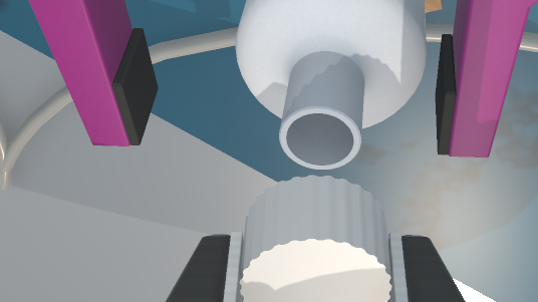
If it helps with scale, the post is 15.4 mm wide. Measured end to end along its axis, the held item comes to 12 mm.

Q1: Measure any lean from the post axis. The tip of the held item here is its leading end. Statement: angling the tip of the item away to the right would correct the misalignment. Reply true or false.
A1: true
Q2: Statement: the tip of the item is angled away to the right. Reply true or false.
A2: false
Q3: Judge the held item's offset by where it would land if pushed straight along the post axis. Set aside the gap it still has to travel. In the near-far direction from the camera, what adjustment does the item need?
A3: Move it farther from the camera.
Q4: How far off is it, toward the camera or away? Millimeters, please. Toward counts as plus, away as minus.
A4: +9.0 mm
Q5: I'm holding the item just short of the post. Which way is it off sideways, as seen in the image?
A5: Right.
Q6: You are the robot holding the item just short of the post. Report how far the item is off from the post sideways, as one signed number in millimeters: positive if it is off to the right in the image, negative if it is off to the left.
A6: +1.1 mm
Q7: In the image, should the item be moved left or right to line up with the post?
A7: Left
